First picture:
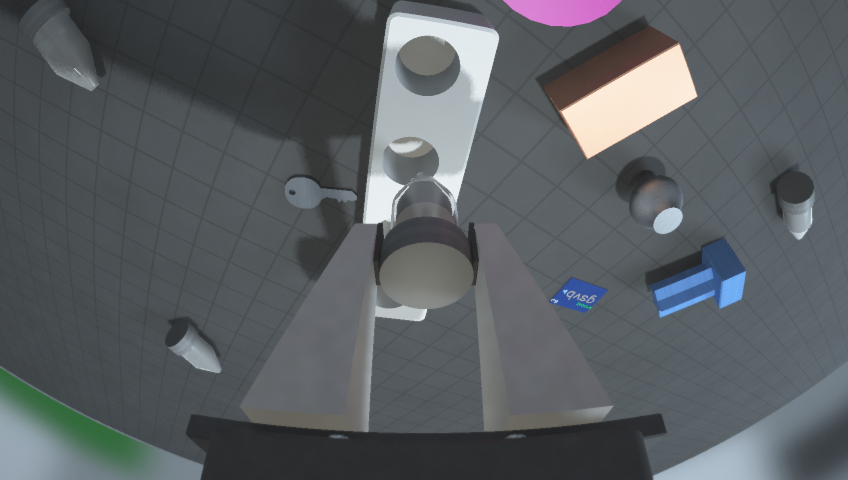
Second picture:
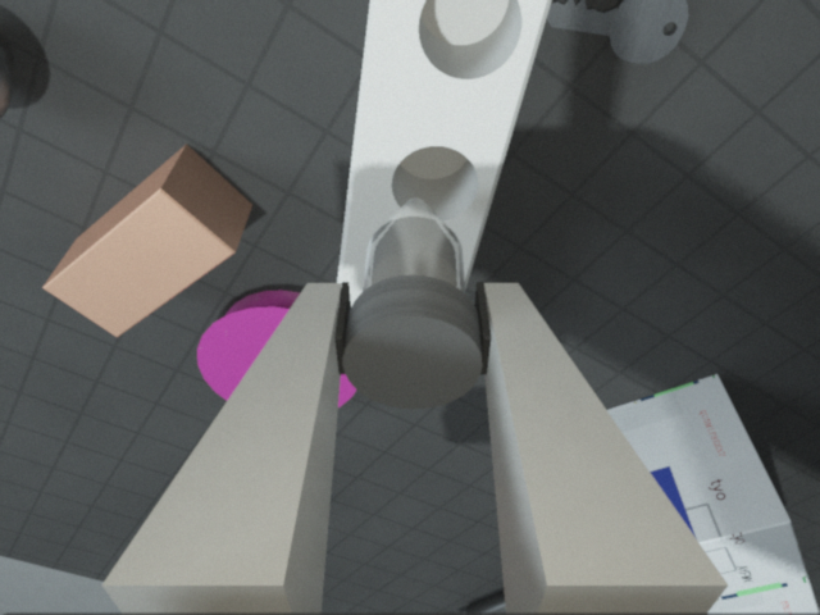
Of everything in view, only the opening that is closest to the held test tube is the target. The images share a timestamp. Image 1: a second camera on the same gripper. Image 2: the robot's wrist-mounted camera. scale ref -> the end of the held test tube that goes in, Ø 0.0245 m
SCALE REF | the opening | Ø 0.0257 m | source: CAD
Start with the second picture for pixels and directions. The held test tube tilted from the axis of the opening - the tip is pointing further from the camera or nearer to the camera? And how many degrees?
Nearer, 2 deg
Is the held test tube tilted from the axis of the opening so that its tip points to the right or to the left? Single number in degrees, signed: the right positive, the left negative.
+1
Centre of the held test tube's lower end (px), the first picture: [423, 177]
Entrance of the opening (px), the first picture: [410, 162]
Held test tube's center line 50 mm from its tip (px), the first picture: [425, 258]
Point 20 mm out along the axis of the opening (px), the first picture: [408, 187]
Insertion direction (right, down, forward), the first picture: [0.00, -0.66, 0.75]
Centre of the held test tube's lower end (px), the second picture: [415, 207]
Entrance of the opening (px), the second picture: [434, 185]
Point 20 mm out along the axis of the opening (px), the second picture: [437, 223]
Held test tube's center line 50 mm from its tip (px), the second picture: [413, 334]
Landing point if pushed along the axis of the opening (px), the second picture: [415, 184]
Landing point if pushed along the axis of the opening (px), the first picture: [423, 162]
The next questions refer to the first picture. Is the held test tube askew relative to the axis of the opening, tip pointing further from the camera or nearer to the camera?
Further
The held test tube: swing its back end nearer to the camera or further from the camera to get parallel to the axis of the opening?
Further
